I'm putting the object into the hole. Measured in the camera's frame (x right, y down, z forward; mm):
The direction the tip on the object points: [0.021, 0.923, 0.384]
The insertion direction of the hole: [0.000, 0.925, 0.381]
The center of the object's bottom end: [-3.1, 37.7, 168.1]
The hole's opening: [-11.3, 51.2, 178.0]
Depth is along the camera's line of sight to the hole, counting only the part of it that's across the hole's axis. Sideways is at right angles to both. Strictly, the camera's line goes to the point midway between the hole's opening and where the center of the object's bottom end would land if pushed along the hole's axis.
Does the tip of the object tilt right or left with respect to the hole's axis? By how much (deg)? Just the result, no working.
Right, 1 deg
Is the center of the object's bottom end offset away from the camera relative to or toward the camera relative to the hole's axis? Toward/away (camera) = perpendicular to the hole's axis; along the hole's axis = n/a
Toward
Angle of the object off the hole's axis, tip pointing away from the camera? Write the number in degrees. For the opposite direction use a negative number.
0
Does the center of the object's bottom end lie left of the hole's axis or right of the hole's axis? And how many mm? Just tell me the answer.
Right, 8.0 mm
